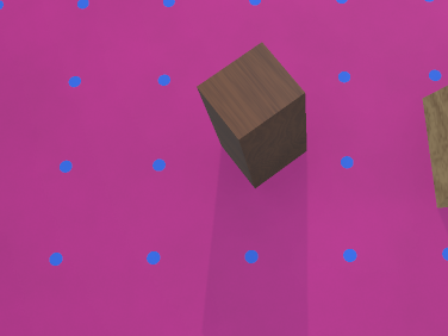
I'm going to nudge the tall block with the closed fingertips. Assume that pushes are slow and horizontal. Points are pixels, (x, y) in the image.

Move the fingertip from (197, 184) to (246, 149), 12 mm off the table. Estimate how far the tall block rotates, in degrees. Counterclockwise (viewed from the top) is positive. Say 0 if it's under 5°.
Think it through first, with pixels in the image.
In the image, it goes mostly right.
The center of mass is at (258, 122). Projected to the push's height, it's at (262, 139).
The push's line passes through the center of mass.
Pushing right, through the center of mass, slides it with almost no turn.
Answer: 0
